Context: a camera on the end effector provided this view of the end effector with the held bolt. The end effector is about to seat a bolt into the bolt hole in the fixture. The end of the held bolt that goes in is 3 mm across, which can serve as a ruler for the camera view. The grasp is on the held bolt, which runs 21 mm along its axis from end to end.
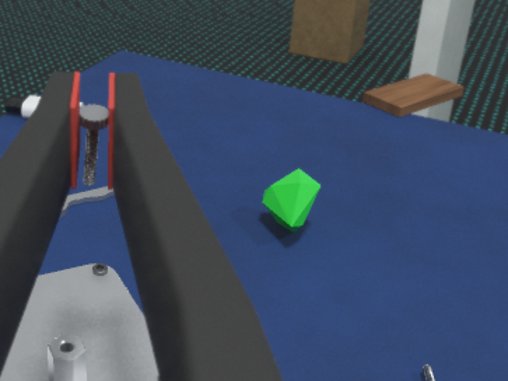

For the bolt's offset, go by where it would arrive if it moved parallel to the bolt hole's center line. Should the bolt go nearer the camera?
No

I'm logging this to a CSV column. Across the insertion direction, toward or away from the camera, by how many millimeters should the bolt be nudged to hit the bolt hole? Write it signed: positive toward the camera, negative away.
-2

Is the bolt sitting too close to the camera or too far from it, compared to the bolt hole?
Too close

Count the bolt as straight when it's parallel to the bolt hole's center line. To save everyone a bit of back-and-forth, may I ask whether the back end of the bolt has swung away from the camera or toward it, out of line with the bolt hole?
Toward

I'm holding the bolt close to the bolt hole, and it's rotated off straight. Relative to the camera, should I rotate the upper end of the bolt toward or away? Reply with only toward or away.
away

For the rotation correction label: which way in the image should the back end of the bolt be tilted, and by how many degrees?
Left, 3°

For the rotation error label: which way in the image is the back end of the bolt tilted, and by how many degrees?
Right, 3°

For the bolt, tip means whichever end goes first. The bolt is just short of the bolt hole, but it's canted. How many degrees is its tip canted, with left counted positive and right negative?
+3°

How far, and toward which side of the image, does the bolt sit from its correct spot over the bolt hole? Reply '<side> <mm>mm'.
right 6mm

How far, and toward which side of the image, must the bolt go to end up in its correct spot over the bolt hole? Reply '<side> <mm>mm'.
left 6mm

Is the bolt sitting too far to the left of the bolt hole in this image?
No
